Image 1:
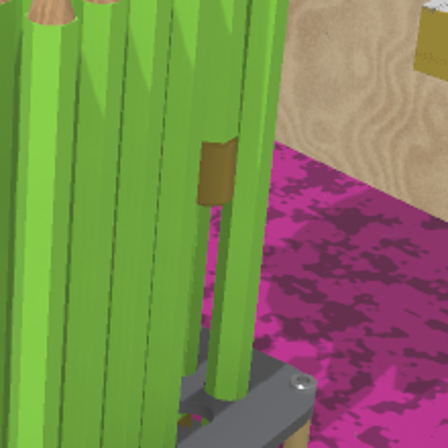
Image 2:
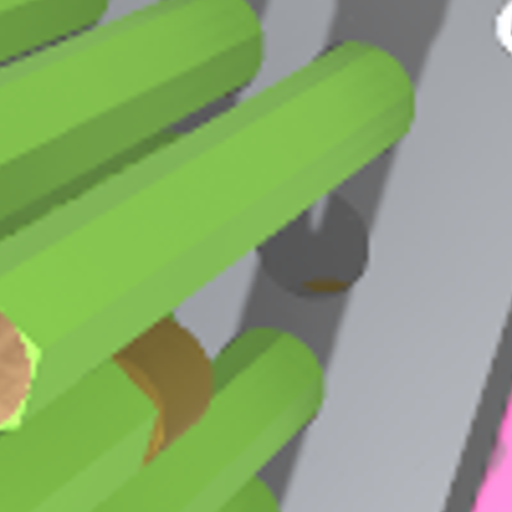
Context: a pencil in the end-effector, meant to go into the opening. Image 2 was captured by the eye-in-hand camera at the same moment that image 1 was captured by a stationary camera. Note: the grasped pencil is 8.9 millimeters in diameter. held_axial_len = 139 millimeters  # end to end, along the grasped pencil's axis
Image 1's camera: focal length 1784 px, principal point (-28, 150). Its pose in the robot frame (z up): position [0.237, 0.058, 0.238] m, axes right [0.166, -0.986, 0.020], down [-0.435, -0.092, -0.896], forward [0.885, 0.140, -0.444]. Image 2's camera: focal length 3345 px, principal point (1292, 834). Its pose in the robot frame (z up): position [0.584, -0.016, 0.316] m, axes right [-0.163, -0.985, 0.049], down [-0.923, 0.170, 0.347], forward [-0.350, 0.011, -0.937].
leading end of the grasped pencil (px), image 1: (210, 198)
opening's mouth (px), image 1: (190, 413)
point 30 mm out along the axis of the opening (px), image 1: (202, 287)
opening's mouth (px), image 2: (312, 243)
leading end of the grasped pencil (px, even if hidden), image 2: (153, 373)
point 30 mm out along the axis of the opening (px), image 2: (223, 314)
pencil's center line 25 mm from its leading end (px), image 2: (39, 459)
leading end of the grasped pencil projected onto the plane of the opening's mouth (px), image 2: (312, 245)
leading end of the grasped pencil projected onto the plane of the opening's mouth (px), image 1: (190, 414)

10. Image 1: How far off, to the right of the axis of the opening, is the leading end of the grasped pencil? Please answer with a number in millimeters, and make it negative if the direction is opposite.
0

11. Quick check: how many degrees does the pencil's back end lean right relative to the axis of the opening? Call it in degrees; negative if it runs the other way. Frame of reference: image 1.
-1.3

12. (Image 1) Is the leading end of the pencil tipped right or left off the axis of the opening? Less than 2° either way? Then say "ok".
ok

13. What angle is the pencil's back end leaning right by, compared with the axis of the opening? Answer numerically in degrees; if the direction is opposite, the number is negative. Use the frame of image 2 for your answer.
-1.3
